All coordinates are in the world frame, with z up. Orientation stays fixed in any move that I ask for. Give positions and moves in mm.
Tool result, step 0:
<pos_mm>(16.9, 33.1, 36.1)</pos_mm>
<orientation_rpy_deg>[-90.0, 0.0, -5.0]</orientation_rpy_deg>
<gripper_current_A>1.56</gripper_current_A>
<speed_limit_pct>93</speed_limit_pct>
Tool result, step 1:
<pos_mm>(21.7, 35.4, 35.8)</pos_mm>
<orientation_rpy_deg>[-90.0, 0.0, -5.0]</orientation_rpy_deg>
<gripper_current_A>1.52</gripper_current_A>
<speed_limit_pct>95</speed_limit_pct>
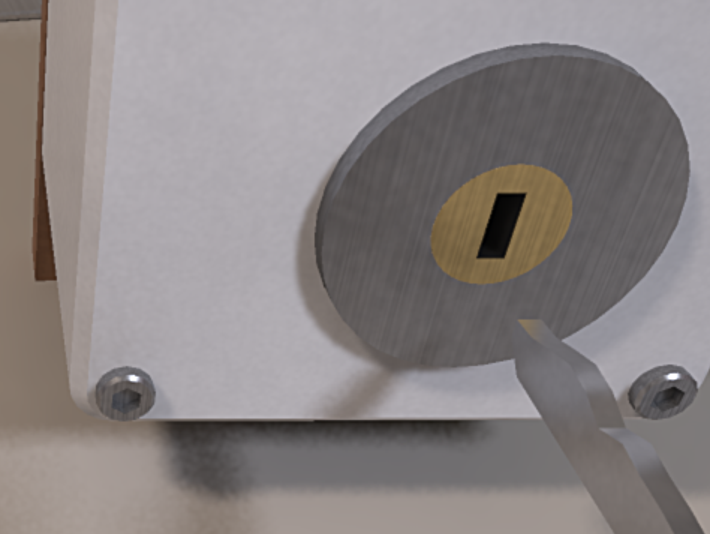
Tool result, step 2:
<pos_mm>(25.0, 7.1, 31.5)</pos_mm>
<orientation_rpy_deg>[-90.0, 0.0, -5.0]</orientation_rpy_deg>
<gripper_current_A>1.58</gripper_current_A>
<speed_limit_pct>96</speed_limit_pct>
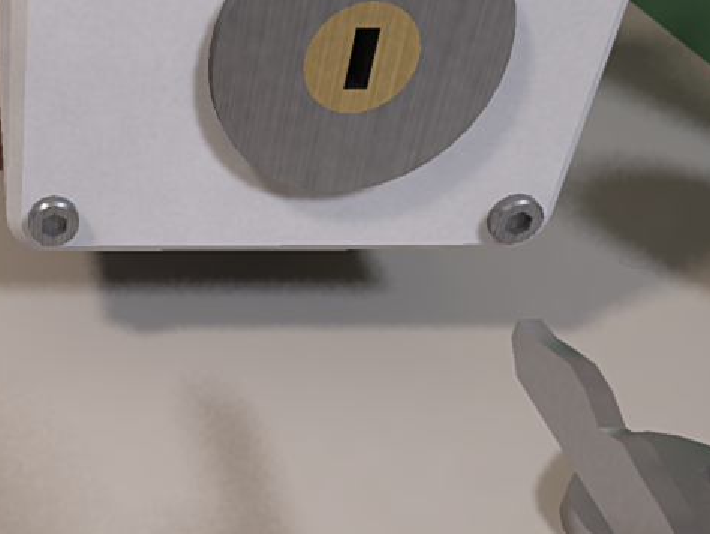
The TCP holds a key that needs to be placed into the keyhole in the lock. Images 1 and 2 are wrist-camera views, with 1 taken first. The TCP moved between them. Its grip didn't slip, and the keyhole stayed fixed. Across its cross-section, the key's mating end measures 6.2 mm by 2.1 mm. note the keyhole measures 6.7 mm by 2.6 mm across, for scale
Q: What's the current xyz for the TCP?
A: (25.0, 7.1, 31.5)

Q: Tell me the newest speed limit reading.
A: 96%
